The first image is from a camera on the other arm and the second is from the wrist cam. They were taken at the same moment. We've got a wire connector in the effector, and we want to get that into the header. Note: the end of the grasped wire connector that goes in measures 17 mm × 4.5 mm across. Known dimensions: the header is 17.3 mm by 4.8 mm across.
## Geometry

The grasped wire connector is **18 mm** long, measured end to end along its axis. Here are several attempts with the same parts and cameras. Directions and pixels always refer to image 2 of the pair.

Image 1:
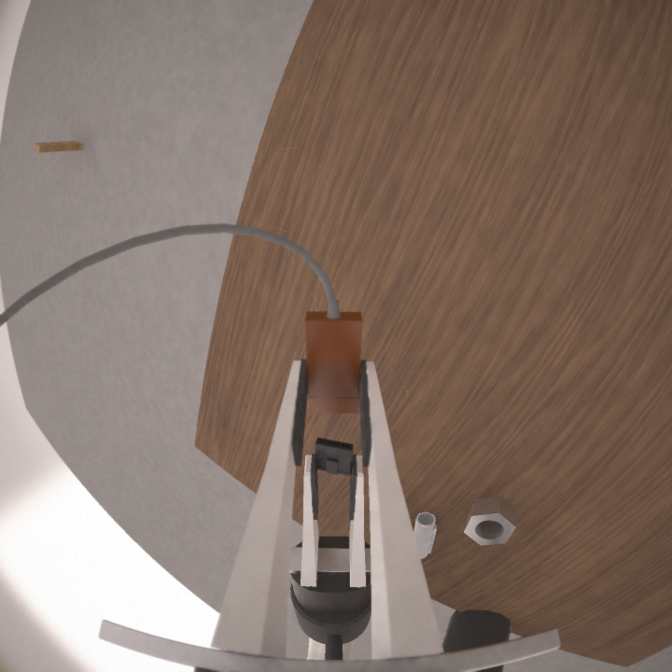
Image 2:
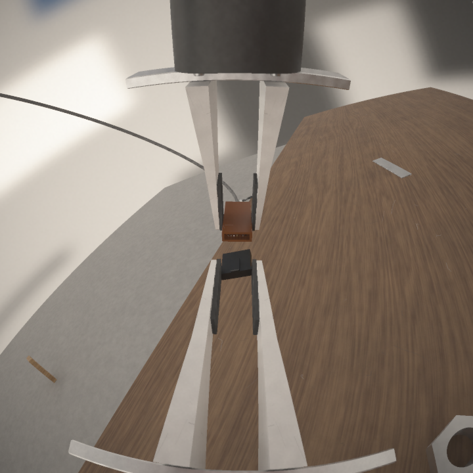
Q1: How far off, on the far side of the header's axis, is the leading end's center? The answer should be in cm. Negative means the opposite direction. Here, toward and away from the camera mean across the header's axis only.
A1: -0.21

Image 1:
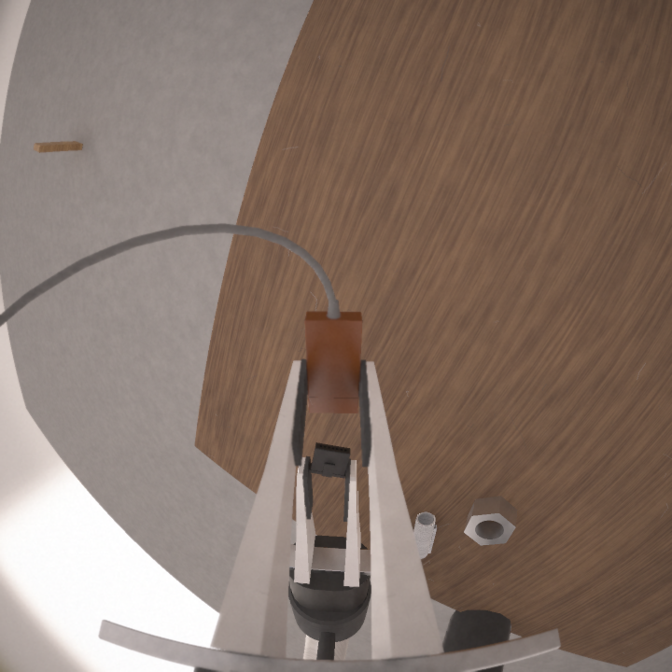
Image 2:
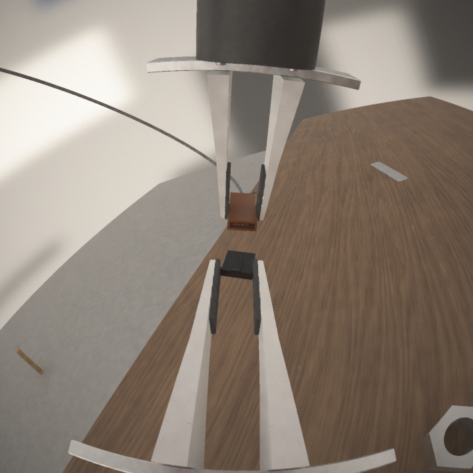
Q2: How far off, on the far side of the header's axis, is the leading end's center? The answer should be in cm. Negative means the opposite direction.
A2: 0.22

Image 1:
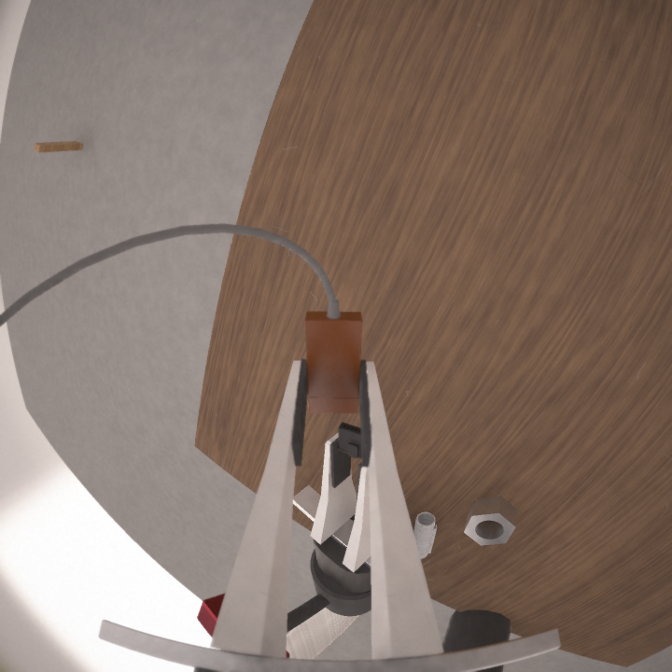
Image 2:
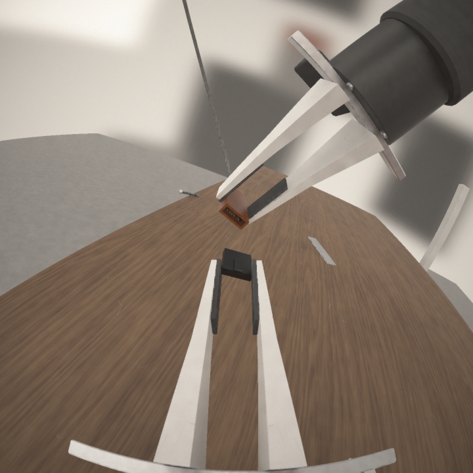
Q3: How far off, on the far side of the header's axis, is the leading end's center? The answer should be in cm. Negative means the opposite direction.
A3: 1.41

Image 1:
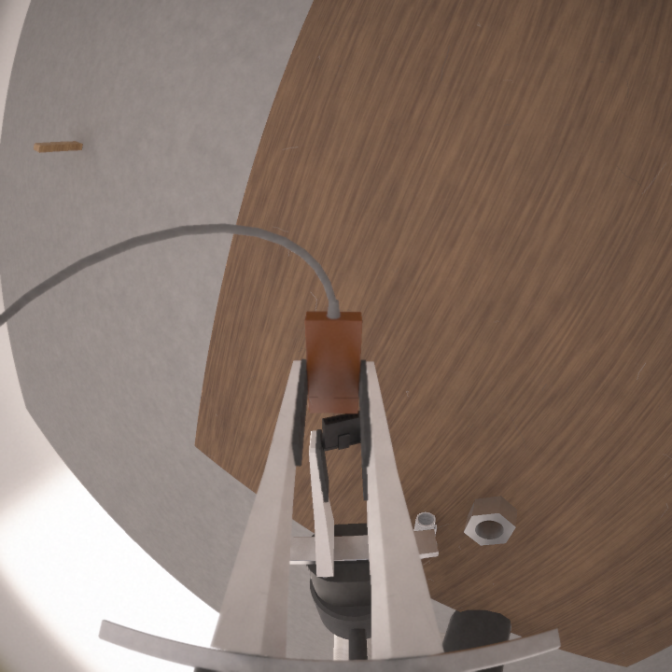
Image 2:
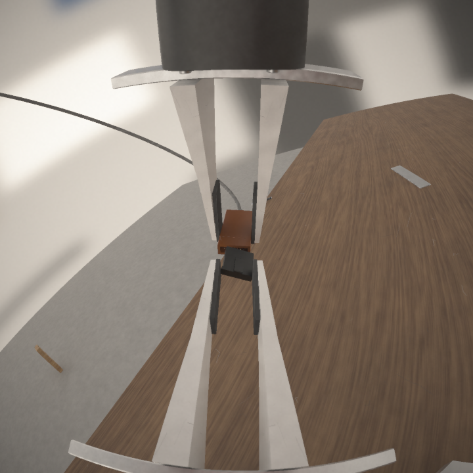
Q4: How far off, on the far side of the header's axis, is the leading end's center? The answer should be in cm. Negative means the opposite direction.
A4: -0.29
